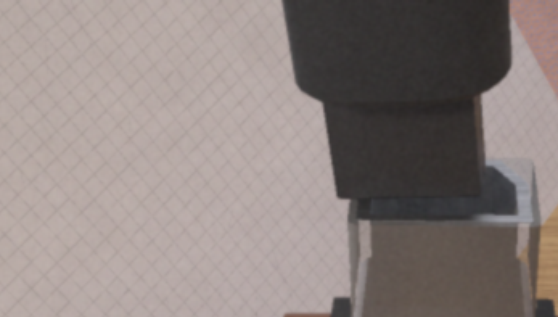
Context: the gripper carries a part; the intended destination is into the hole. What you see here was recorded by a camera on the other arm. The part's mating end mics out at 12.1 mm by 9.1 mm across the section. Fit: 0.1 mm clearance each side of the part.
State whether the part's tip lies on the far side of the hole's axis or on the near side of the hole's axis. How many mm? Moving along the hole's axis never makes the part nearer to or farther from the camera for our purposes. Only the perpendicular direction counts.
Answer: Far side, 1 mm
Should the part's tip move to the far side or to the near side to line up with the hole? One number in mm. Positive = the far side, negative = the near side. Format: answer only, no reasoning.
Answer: -1
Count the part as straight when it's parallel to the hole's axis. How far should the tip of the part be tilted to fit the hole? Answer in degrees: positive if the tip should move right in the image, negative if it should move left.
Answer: -5°
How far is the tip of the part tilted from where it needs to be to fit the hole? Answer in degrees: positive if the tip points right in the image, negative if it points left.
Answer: +5°
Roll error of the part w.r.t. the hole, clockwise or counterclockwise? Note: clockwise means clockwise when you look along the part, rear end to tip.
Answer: Clockwise
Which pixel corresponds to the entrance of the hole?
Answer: (444, 189)
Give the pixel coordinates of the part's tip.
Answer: (415, 175)
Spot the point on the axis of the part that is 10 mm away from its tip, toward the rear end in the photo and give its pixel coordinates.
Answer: (403, 63)
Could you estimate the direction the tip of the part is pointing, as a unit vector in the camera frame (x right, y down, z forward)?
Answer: [0.07, 0.80, 0.59]
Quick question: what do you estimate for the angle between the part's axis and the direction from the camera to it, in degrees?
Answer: 64 deg
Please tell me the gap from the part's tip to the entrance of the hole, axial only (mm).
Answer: 1 mm
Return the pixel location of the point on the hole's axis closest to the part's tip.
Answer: (444, 182)
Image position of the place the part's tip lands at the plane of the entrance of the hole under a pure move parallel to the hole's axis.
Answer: (415, 182)
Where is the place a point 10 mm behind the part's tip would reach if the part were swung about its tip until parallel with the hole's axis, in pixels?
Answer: (414, 62)
